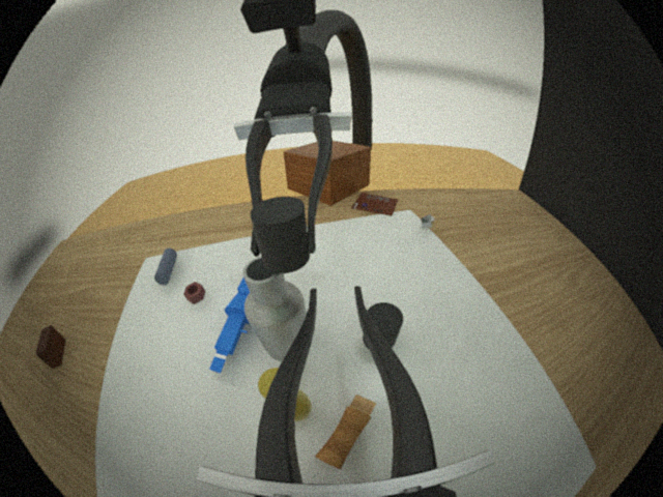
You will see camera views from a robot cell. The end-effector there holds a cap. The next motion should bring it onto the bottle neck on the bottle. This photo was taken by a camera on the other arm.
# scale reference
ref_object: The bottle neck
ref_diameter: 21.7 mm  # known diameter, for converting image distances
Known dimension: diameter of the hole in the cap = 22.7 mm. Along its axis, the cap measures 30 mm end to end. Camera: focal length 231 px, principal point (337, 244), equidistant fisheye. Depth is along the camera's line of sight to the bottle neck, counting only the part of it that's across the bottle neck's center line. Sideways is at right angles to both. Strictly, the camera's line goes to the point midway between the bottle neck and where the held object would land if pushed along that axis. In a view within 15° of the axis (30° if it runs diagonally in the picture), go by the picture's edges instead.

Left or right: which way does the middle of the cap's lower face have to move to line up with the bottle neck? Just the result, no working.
Left

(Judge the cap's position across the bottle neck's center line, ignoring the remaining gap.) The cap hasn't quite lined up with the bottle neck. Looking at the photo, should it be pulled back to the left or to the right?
It should be pulled back to the left.

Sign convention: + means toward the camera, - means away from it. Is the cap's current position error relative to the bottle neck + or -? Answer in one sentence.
The error is -.
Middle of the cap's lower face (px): (286, 257)
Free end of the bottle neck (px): (261, 268)
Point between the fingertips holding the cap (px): (282, 253)
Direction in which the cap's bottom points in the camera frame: [0.02, 0.79, 0.62]
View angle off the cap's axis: 50°
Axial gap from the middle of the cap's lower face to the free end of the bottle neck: 1.4 mm
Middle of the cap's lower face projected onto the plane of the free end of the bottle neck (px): (286, 259)
